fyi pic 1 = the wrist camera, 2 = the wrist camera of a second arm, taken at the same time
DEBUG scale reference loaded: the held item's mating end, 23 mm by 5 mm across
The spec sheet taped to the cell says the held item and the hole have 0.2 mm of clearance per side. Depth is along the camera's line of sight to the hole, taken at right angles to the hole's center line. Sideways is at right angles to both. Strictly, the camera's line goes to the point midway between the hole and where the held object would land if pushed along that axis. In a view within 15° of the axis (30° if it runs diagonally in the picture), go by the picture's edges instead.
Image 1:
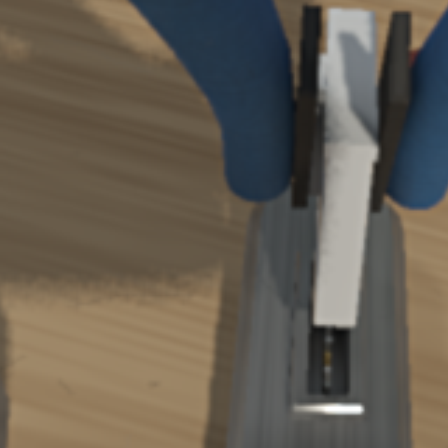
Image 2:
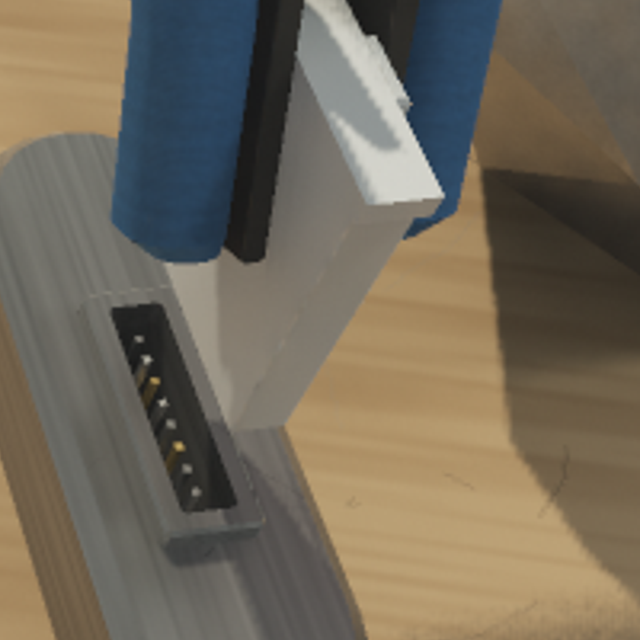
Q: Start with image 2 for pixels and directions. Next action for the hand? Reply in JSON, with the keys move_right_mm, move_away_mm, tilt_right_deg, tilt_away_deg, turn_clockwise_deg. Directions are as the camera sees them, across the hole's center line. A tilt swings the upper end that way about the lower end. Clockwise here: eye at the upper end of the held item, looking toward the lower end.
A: {"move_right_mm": 0.0, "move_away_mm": 0.0, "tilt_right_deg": 0, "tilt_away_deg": 0, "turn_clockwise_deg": 0}
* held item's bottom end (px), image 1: (335, 257)
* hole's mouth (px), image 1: (329, 324)
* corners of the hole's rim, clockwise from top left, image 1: (311, 259), (350, 261), (349, 396), (306, 394)
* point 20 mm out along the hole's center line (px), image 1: (339, 213)
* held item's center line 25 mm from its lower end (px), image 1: (349, 101)
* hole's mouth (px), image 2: (171, 404)
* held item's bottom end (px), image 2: (214, 321)
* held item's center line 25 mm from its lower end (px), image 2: (321, 112)
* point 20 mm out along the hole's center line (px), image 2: (243, 265)
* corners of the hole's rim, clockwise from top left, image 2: (108, 308), (161, 301), (239, 506), (182, 513)
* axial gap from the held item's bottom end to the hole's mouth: 12.5 mm
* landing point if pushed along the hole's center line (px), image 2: (171, 404)
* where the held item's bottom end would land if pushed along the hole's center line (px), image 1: (329, 324)
